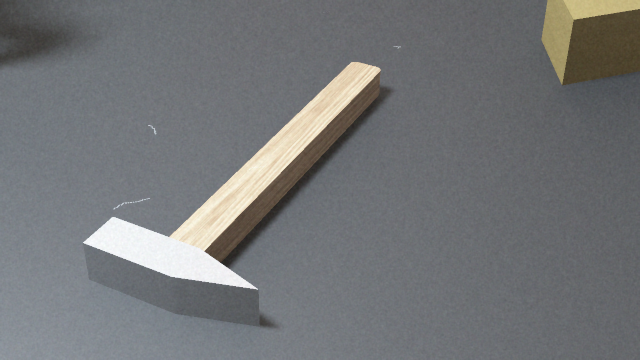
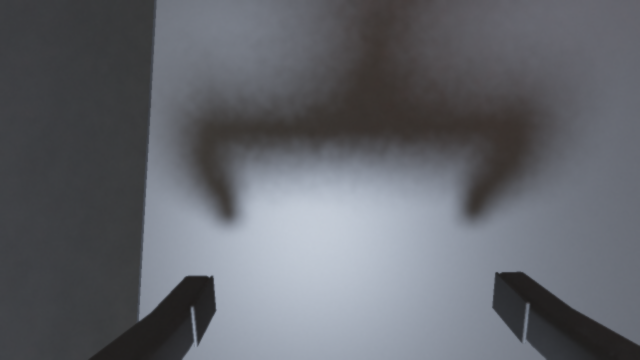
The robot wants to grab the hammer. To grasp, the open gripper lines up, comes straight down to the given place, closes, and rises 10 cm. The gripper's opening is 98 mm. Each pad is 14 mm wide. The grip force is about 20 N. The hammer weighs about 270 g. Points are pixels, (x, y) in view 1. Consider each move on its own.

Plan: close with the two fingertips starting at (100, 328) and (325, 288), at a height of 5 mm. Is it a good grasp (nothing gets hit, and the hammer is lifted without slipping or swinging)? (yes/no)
yes

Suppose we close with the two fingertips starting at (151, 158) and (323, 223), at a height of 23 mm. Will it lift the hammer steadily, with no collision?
No

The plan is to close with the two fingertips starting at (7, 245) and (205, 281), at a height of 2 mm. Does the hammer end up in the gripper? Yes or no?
No
